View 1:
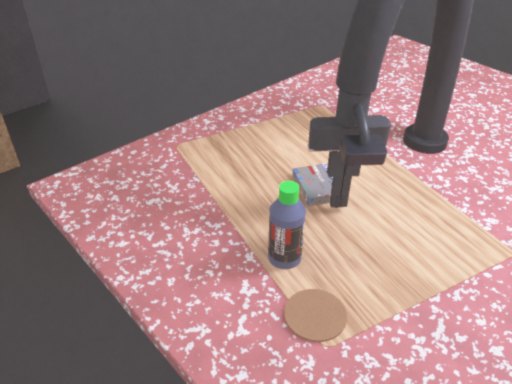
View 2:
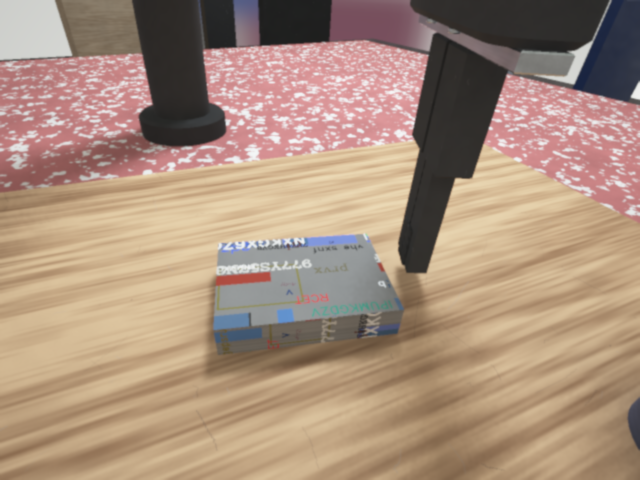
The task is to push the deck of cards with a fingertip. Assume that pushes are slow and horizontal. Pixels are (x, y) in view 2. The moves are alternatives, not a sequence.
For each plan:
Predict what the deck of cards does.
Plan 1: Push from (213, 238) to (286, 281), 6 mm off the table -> It slides, and turns counterclockwise by about 25° (seen from above).
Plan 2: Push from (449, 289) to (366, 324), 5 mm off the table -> It slides, and turns clockwise by about 20° (seen from above).
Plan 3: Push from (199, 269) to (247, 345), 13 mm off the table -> It slides, and turns counterclockwise by about 20° (seen from above).
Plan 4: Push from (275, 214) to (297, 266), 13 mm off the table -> It slides along with almost no turn.
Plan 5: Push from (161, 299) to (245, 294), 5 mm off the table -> It slides along with almost no turn.
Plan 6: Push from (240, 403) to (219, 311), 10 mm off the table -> It slides, and turns clockwise by about 25° (seen from above).
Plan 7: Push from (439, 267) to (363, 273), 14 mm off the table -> It slides along with almost no turn.
